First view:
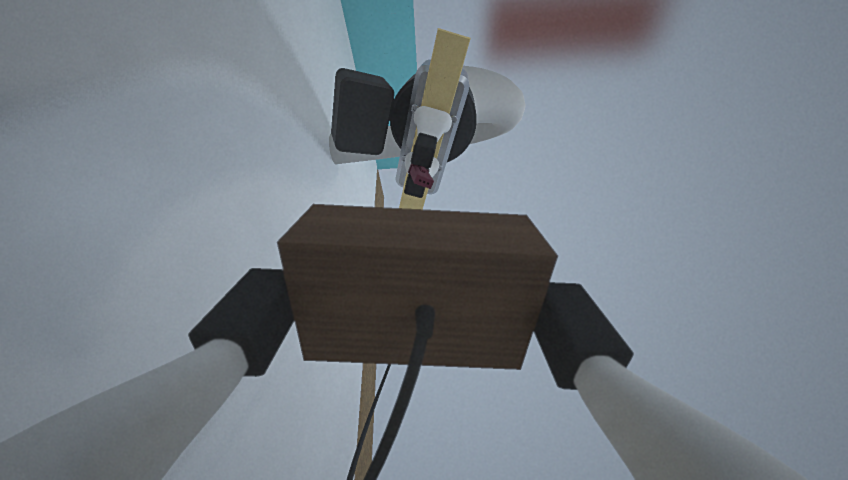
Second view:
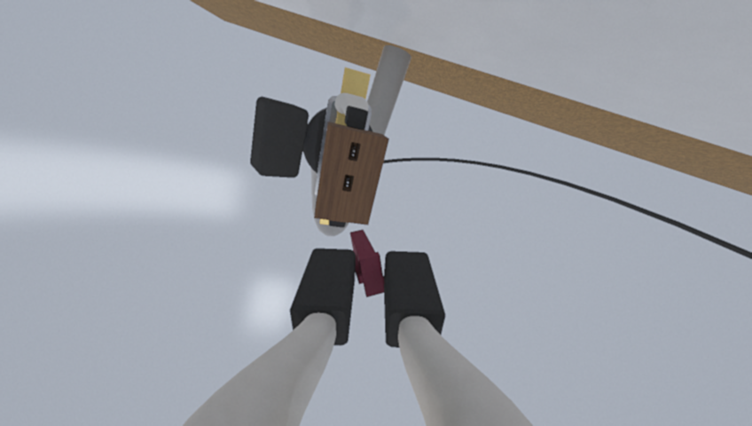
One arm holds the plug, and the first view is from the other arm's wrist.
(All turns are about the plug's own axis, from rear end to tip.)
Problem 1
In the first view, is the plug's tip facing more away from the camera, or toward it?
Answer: Toward
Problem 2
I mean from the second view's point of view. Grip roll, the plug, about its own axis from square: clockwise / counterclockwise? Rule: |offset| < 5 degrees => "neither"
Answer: Counterclockwise
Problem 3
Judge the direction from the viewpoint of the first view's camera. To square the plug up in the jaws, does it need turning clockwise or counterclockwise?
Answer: Counterclockwise
